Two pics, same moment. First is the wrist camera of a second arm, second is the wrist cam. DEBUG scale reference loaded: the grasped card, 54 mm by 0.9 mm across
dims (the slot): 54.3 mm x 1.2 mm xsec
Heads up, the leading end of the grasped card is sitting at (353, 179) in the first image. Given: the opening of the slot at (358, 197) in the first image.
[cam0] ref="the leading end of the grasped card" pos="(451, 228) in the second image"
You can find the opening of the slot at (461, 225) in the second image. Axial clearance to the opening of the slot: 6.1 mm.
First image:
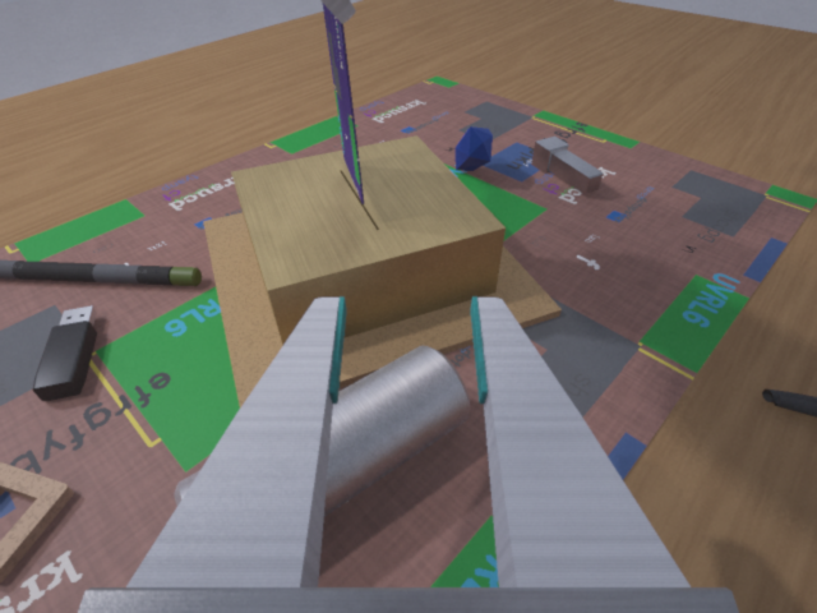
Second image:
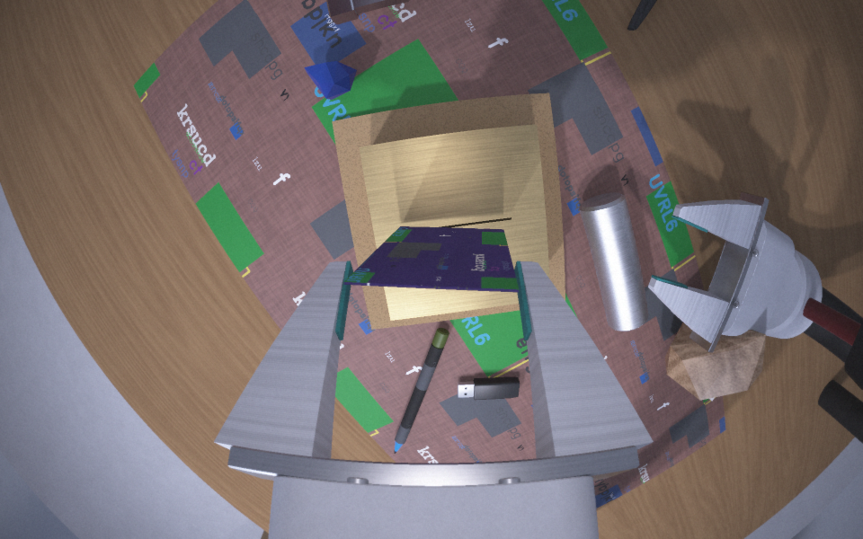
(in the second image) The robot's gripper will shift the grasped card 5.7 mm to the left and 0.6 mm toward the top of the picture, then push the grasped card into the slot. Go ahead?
No. That move goes the wrong way. Tilt the grasped card's rear end 7 degrees to the right, pivoting on its leading end. Roll it 8 degrees anticlockwise, as seen from its rear end. Shift the grasped card 5.7 mm to the right and 0.6 mm toward the top of the picture. Then guide it straight in.
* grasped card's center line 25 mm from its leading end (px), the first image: (346, 123)
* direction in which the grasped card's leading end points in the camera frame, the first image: [0.06, 0.80, 0.60]
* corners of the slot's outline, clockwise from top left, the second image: (413, 230), (509, 217), (509, 219), (413, 232)
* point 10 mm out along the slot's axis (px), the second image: (463, 228)
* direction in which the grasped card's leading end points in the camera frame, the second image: [0.12, -0.31, 0.94]
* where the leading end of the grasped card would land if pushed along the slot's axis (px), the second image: (450, 226)
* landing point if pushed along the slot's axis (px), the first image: (354, 191)
